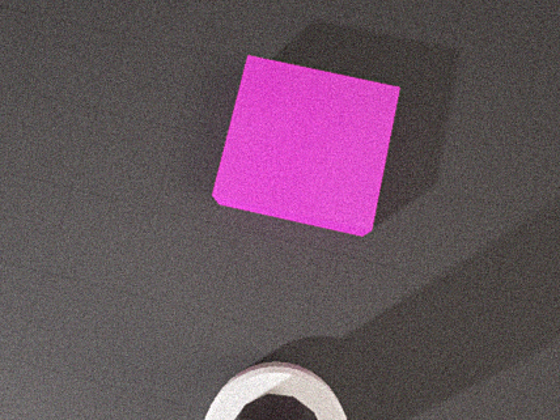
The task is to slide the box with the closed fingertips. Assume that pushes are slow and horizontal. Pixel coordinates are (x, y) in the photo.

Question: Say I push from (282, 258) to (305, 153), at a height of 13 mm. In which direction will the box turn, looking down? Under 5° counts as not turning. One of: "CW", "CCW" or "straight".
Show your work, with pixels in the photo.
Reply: In the photo, it goes mostly up.
The center of mass is at (306, 147).
The push's line passes through the center of mass.
Pushing up, through the center of mass, slides it with almost no turn.
Answer: straight
